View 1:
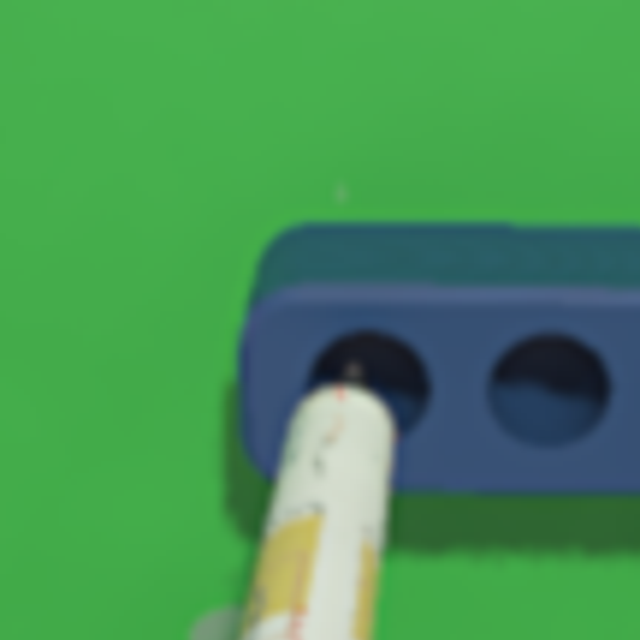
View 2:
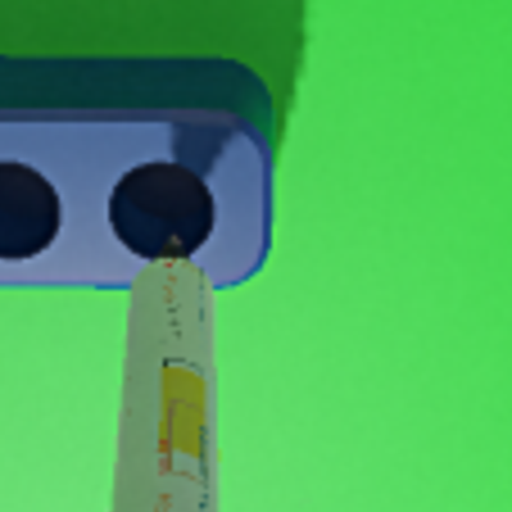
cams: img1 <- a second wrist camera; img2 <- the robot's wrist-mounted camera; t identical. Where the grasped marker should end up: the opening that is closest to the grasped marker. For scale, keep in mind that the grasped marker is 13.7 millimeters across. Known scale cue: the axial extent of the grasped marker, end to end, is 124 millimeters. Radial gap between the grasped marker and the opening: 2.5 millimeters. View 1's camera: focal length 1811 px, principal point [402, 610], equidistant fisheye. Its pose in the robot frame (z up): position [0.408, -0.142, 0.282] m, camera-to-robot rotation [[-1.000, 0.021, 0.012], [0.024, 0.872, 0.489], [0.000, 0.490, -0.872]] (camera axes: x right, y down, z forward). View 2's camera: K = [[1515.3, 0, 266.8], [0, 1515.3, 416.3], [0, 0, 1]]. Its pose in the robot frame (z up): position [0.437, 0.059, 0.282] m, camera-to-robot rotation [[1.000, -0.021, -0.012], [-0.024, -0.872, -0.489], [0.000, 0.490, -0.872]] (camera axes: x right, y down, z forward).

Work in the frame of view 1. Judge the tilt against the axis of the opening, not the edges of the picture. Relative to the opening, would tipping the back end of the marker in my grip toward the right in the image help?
Yes
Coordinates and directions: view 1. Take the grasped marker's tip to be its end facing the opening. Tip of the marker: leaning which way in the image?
Right
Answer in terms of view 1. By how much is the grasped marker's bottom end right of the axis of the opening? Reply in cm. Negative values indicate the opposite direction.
-0.2
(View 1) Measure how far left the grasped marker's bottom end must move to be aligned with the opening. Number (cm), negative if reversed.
-0.2
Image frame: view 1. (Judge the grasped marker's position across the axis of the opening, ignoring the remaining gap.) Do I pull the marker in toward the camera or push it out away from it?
Push it out away from the camera, 4 mm.
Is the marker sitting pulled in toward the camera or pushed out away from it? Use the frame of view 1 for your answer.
Pulled in toward the camera, 4 mm.
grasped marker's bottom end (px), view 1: [353, 370]
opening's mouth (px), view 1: [368, 389]
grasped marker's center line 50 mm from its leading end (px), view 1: [326, 525]
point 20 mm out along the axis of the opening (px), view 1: [366, 444]
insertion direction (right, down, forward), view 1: [0.00, -0.49, 0.87]
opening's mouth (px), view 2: [161, 212]
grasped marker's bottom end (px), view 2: [173, 239]
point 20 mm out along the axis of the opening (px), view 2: [154, 258]
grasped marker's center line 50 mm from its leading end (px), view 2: [169, 372]
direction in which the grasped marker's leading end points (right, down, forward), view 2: [-0.04, -0.49, 0.87]
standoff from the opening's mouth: 0.3 cm
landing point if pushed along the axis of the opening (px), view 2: [174, 233]
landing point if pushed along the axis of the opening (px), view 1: [354, 363]
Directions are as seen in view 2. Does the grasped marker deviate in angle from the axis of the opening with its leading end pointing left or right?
left
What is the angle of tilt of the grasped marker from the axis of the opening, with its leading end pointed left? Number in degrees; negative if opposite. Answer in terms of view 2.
2
